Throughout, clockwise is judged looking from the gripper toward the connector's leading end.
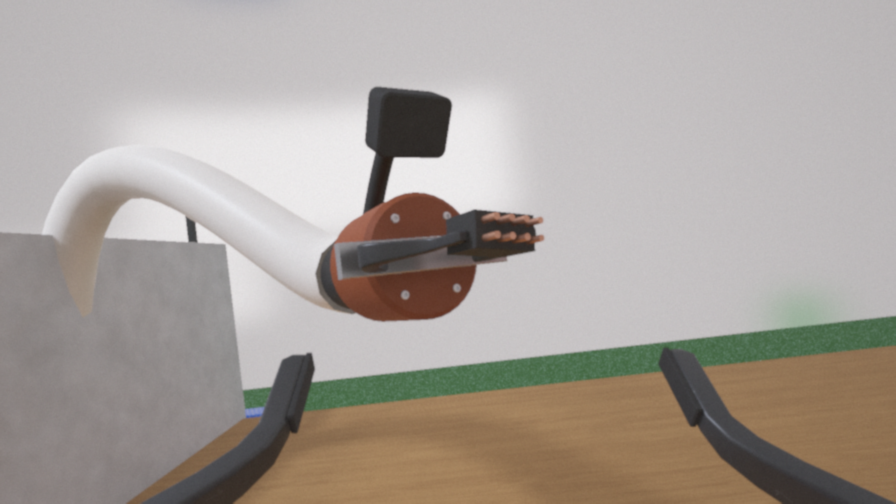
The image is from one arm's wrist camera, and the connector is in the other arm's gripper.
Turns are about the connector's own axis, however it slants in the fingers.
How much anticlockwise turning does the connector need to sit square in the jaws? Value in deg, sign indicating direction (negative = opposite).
-7
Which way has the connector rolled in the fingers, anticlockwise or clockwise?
anticlockwise
